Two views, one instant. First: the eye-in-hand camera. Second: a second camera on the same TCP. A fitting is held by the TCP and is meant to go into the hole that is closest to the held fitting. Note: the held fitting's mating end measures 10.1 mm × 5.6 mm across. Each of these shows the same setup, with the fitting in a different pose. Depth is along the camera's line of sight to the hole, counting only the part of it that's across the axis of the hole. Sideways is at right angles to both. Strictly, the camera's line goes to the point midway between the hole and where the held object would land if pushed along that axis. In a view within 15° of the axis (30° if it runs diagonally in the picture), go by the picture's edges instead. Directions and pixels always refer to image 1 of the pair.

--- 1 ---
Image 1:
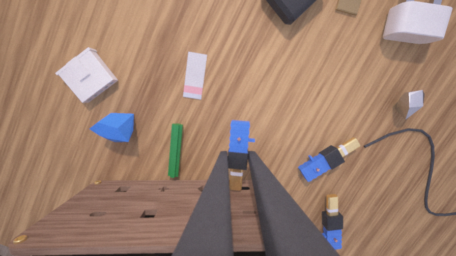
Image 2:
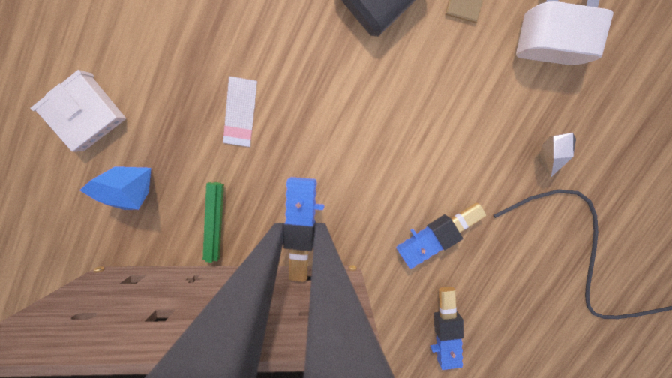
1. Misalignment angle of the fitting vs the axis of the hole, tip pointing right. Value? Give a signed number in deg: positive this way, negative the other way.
-3
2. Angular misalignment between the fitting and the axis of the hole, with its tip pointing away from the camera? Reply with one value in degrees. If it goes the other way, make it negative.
1
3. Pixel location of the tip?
x=235, y=188
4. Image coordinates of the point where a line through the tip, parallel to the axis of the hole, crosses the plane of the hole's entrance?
x=235, y=191

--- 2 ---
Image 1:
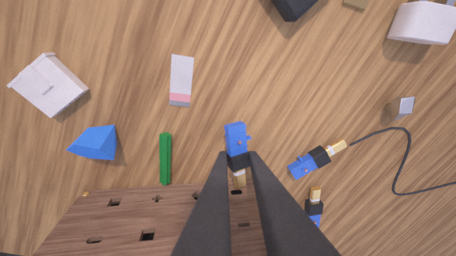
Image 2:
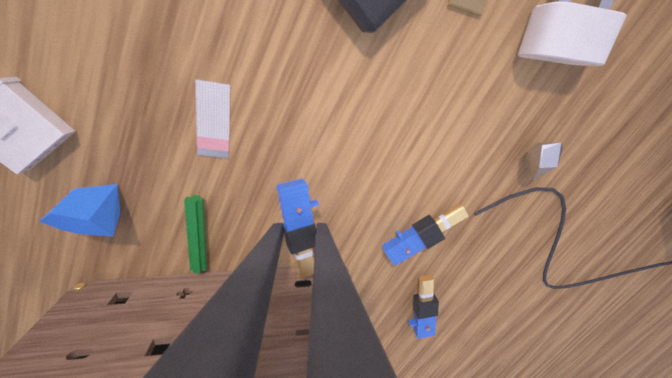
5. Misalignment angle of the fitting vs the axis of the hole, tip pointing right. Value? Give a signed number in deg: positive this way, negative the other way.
7
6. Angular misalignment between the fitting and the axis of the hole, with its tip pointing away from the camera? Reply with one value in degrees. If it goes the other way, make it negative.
0
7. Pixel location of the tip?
x=240, y=185
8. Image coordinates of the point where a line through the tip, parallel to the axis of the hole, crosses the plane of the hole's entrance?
x=239, y=194

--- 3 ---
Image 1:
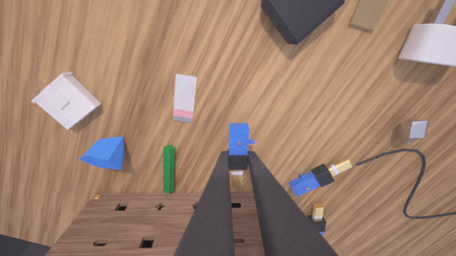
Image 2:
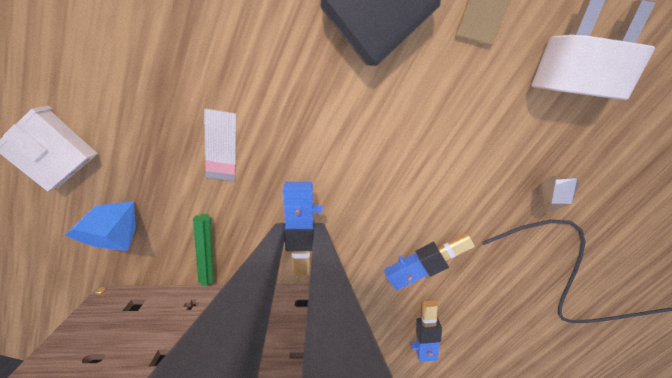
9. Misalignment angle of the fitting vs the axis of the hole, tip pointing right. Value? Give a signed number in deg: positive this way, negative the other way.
0
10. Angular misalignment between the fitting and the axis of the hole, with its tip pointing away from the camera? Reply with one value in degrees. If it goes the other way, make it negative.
0
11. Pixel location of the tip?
x=236, y=184
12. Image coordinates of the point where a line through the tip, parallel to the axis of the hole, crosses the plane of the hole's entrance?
x=235, y=205

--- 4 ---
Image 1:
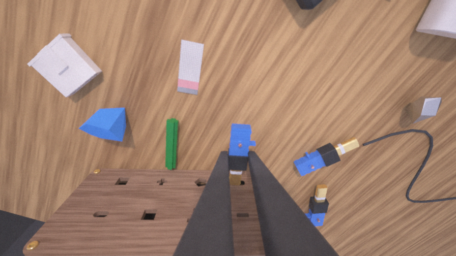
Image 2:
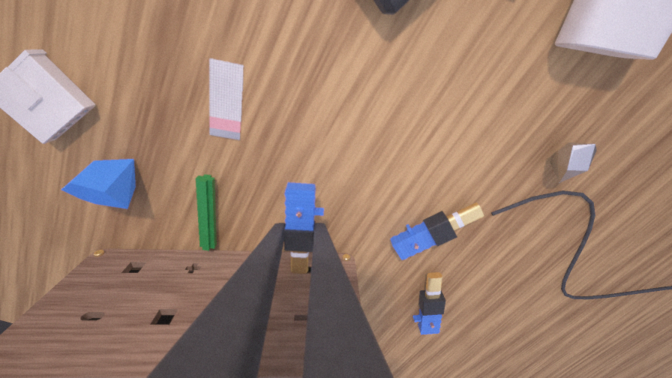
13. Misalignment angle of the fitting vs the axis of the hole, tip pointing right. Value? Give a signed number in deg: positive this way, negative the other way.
-2
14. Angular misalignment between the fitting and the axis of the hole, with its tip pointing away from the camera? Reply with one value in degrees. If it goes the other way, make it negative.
2
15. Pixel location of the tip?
x=234, y=183
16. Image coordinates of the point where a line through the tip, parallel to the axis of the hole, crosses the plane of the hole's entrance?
x=234, y=185

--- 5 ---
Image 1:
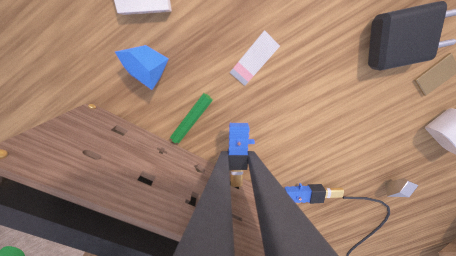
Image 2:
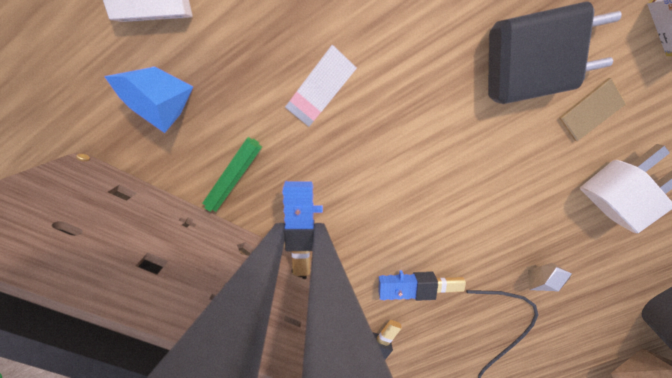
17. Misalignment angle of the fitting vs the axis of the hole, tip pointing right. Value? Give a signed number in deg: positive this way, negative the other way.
27
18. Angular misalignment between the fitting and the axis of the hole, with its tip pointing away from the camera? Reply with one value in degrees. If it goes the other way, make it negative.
16
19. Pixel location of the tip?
x=236, y=184
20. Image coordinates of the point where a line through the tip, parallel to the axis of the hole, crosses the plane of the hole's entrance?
x=234, y=186
